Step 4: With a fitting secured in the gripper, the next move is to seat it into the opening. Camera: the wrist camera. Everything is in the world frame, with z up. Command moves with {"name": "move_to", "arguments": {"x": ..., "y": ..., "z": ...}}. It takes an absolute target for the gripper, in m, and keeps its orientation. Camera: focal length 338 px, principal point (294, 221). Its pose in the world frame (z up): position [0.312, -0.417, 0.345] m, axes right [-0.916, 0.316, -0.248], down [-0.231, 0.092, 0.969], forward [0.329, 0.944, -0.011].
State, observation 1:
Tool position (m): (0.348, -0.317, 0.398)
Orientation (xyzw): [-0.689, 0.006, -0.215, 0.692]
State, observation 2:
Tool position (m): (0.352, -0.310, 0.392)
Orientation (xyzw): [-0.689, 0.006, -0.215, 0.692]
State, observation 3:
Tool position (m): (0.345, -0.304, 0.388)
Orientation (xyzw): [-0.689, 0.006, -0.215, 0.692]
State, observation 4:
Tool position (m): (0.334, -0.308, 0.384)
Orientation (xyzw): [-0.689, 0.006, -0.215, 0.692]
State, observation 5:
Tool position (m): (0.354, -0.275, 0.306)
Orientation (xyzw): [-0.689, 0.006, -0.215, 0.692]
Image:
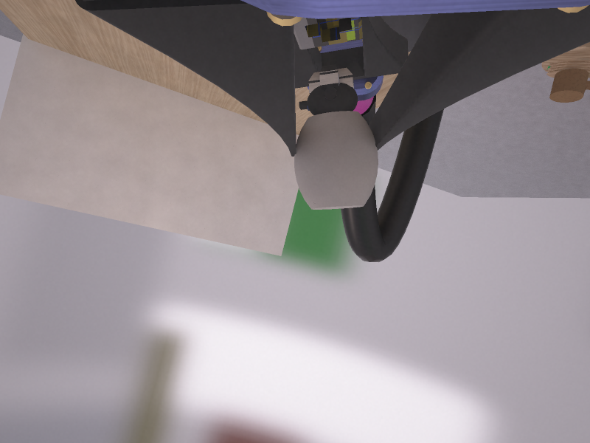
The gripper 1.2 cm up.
{"name": "move_to", "arguments": {"x": 0.354, "y": -0.275, "z": 0.318}}
